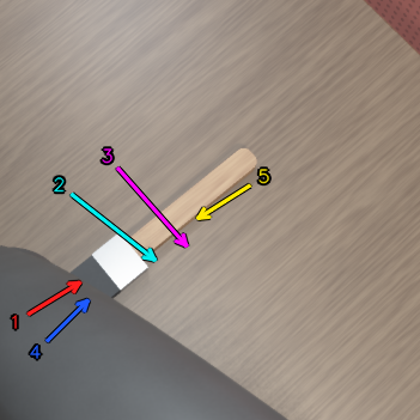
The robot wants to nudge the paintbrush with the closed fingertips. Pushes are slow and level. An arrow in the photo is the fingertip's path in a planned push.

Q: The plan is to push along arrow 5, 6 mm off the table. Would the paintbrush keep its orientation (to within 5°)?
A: Yes.
